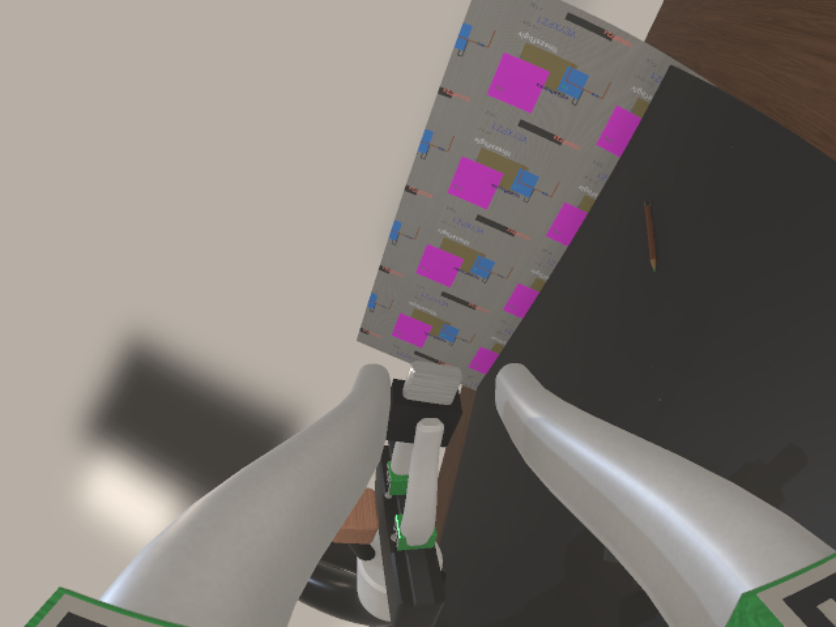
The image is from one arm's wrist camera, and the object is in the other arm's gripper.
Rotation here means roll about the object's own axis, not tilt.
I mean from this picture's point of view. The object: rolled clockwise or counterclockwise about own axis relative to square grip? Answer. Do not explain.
Clockwise
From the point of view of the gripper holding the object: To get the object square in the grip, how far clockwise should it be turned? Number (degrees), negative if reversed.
6
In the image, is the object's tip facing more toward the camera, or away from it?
Toward
